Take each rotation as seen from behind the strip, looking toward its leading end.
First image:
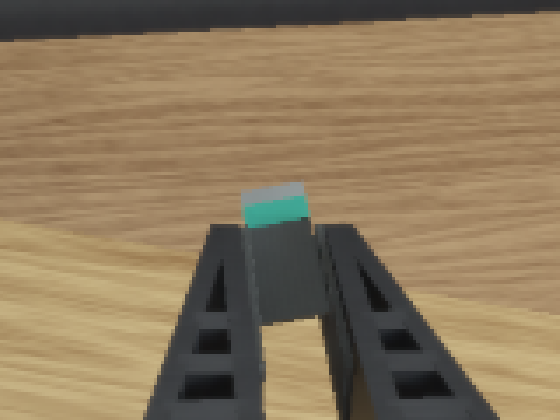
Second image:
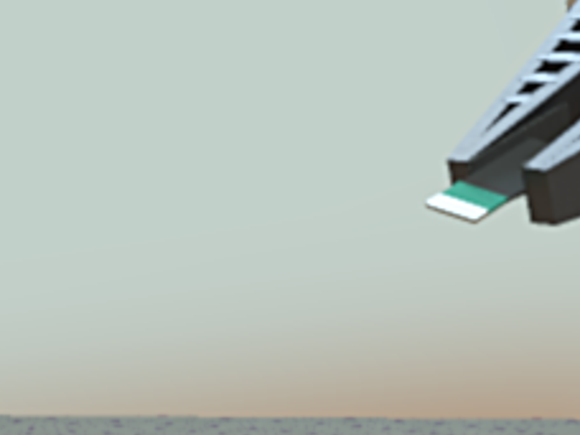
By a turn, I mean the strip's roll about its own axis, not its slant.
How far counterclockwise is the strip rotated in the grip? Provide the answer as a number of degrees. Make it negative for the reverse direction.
+12
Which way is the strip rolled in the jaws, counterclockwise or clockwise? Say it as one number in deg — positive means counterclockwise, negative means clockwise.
+12
